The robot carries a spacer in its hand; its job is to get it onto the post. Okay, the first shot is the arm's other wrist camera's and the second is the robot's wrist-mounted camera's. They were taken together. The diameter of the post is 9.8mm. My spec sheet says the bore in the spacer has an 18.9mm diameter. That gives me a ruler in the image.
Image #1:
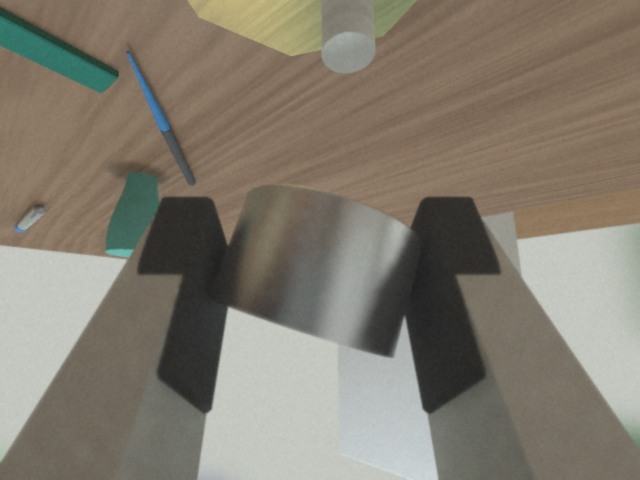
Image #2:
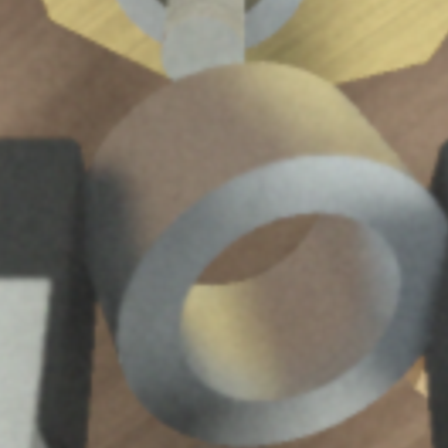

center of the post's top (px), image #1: (348,54)
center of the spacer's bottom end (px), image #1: (331,225)
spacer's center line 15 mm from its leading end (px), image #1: (304,313)
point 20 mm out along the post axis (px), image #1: (351,154)
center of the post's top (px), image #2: (202,55)
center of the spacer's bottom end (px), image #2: (230,202)
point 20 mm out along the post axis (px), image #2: (197,140)
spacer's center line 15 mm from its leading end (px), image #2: (284,297)
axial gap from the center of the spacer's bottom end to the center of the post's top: 32 mm
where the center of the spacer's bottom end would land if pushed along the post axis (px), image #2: (232,52)
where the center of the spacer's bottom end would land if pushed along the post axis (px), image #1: (329,56)
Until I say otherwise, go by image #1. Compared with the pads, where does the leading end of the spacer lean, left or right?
right
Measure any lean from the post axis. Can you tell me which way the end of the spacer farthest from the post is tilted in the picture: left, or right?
Left
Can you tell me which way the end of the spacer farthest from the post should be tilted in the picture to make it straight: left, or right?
Right
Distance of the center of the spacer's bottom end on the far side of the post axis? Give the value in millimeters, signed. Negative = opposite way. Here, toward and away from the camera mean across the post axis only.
0
